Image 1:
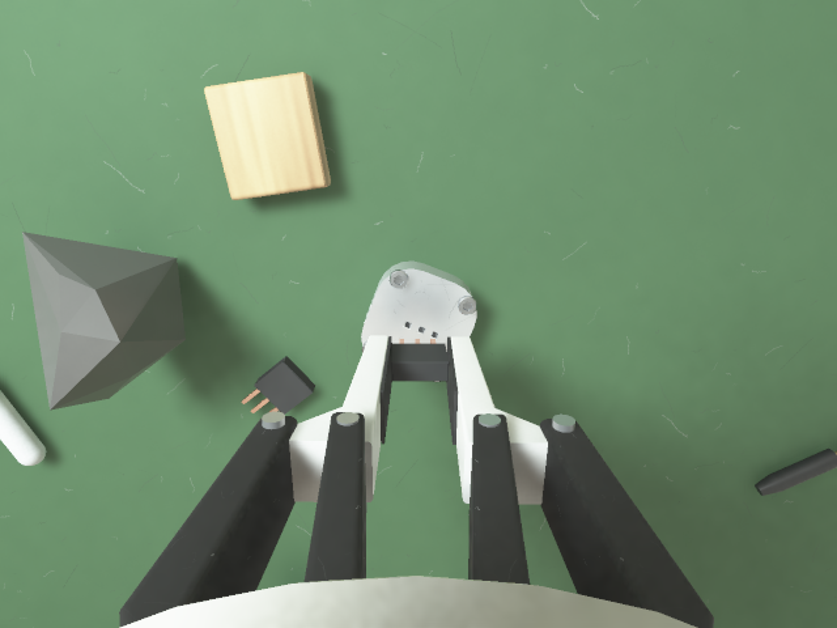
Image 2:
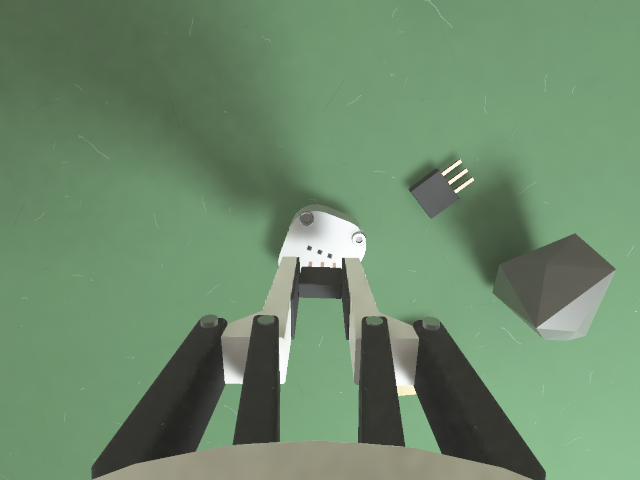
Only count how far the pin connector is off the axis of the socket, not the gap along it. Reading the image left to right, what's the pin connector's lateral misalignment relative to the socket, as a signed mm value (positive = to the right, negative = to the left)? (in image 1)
-1.5 mm
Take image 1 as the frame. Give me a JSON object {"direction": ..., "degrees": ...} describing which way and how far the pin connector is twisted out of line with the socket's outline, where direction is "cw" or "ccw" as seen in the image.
{"direction": "ccw", "degrees": 21}
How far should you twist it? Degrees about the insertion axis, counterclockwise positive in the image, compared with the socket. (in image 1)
-21
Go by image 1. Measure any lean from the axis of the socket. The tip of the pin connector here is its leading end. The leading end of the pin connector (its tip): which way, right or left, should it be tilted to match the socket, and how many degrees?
Right, 2°
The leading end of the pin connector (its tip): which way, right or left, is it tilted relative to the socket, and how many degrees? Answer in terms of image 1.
Left, 2°
